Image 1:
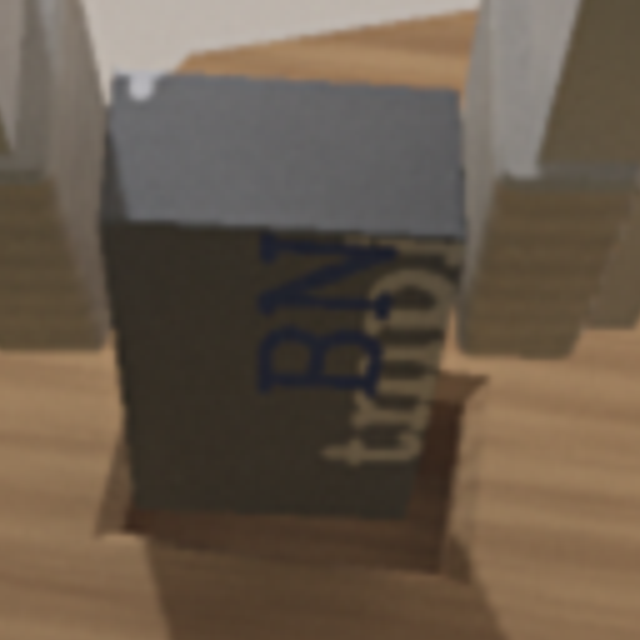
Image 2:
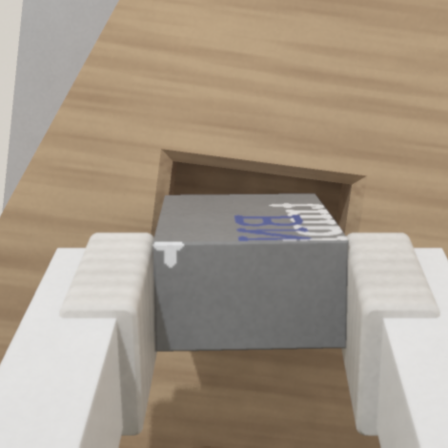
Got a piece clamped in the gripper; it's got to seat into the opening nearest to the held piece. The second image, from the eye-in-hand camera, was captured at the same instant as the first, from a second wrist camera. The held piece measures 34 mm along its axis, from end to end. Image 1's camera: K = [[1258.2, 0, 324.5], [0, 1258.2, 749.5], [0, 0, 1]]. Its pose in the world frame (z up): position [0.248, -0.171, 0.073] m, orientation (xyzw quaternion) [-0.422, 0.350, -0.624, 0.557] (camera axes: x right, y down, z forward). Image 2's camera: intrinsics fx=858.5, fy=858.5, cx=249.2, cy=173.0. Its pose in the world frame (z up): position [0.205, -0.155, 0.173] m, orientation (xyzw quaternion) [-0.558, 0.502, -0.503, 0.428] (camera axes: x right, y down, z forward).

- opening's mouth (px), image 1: (298,454)
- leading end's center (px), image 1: (272,451)
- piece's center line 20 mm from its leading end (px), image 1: (279,298)
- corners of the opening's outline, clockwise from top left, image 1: (159,351), (468,390), (448,565), (118,522)
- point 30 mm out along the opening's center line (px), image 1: (300,196)
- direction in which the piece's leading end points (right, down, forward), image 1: [-0.07, 0.38, 0.92]
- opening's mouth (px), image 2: (254,233)
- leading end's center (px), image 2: (240,236)
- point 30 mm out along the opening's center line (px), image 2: (258,278)
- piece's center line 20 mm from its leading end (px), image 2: (246,267)
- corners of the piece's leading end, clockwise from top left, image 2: (165,194), (314,193), (313,277), (166,279)
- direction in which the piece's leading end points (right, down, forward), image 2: [-0.05, -0.15, 0.99]
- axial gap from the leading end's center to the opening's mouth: 1 mm
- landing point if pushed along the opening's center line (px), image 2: (240,235)
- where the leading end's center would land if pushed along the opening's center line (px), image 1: (272,457)
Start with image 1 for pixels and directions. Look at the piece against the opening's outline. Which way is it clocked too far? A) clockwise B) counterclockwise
B
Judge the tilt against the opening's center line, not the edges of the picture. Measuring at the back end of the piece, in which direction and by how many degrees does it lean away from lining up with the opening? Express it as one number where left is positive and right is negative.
-2°
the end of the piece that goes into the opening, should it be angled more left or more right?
right
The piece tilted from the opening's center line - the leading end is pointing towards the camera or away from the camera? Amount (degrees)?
1 deg away
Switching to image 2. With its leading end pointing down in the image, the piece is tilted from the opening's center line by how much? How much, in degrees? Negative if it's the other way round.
-1
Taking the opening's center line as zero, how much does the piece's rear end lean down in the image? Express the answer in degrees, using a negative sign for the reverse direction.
1
